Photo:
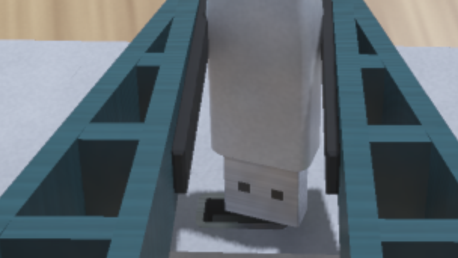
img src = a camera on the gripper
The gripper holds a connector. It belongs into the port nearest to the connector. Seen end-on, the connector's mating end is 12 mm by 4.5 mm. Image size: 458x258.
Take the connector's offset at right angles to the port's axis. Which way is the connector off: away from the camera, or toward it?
toward
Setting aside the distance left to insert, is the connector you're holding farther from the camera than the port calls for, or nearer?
Nearer
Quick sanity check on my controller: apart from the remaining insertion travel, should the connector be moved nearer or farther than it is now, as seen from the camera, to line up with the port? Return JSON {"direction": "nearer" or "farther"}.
{"direction": "farther"}
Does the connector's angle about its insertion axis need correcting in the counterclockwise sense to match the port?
Yes.
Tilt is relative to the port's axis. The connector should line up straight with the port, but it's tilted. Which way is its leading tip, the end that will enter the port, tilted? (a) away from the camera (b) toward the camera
b
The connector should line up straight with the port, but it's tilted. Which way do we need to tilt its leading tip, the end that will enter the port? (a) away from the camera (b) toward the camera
a
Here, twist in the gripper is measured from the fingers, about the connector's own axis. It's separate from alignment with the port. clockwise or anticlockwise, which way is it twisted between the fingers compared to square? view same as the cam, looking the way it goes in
clockwise
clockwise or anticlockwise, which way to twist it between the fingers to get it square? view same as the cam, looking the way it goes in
anticlockwise
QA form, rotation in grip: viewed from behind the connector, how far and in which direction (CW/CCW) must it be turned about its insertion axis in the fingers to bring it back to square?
18° CCW
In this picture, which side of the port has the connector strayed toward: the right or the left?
It has strayed toward the right.
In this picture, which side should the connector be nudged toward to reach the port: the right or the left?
It should be nudged toward the left.
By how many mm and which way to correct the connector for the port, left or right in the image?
3.5 mm left
